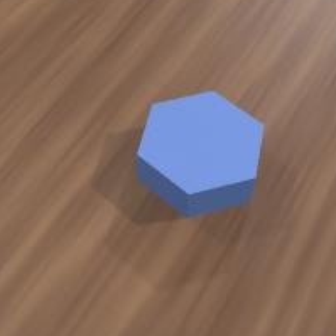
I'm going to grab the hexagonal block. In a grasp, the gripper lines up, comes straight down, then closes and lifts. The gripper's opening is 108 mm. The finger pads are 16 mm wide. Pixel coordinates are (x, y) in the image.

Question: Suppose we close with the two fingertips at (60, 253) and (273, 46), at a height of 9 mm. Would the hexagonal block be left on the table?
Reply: No
